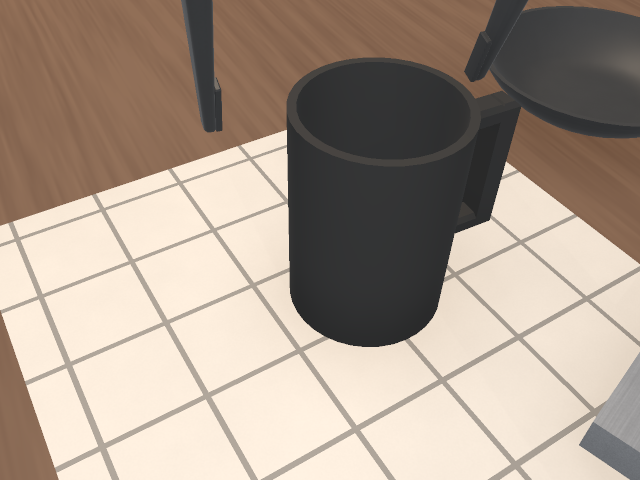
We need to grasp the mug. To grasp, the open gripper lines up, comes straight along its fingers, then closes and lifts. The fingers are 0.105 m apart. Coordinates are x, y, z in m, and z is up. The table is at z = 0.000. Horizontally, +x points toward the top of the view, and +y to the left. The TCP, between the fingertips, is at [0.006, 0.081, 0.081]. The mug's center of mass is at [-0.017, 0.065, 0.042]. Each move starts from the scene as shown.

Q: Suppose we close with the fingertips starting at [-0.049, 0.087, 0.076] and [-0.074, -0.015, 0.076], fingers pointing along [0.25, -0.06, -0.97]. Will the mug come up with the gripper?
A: No.

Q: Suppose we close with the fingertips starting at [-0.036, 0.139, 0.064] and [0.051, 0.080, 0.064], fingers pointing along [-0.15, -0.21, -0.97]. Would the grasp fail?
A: Yes

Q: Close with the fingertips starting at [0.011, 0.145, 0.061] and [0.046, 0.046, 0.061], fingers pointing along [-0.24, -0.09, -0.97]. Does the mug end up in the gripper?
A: No.

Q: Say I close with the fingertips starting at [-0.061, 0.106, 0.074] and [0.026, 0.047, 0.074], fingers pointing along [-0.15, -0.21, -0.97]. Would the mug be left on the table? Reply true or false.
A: false

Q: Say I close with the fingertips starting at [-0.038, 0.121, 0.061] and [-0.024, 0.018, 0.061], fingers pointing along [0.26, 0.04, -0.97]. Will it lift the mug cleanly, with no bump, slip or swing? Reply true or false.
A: true

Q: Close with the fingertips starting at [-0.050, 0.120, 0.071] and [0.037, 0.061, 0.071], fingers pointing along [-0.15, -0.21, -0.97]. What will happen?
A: It slips out as the fingers close.
